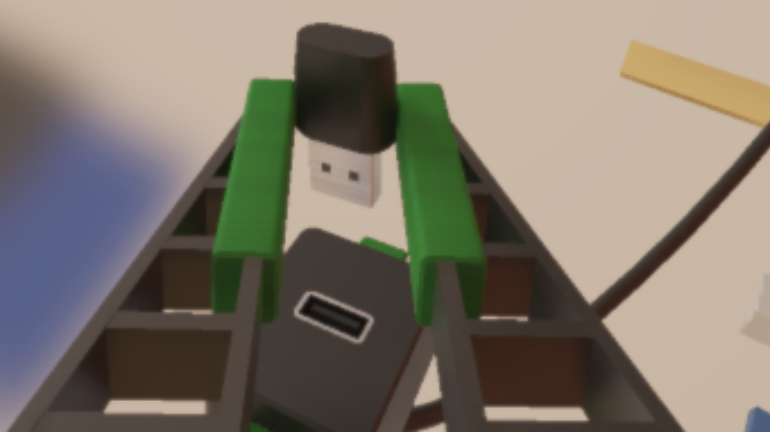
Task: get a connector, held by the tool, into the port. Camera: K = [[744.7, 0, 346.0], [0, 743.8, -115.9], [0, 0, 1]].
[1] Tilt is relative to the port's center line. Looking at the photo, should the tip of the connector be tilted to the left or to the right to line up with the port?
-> To the left.

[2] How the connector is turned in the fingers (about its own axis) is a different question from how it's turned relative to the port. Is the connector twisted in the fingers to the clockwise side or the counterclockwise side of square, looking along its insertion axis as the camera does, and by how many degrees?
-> the clockwise side, 26 degrees

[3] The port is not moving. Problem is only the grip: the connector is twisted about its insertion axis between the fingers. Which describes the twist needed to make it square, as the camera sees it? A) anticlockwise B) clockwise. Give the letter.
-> A

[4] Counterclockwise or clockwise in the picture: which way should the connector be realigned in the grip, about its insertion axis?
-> counterclockwise

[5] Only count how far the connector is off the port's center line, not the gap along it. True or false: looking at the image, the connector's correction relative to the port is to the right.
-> False

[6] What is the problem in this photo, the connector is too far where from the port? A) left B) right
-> B

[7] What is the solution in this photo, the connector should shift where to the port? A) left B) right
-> A
